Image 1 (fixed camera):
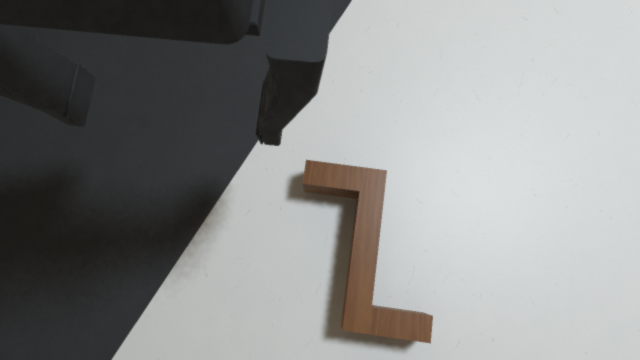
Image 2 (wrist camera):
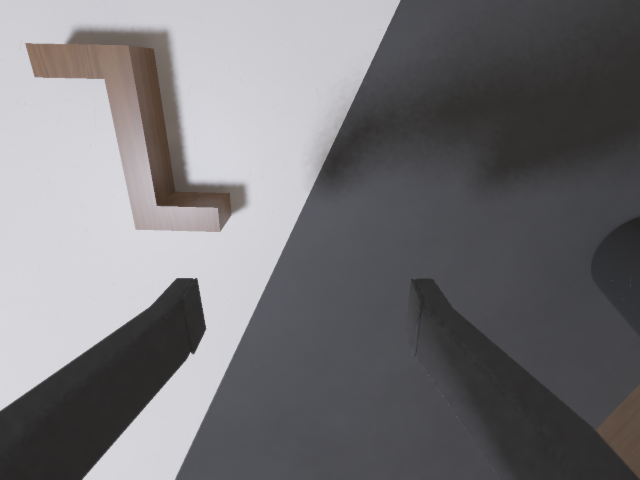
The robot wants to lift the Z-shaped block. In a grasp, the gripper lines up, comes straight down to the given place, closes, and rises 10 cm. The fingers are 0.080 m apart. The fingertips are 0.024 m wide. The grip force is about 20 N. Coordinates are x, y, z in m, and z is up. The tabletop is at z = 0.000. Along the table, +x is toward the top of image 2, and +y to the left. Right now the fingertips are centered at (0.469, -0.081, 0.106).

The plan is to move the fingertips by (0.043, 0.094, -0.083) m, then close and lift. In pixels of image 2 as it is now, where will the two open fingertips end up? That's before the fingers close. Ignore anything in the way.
(71, 150) and (214, 149)

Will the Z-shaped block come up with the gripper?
Yes.
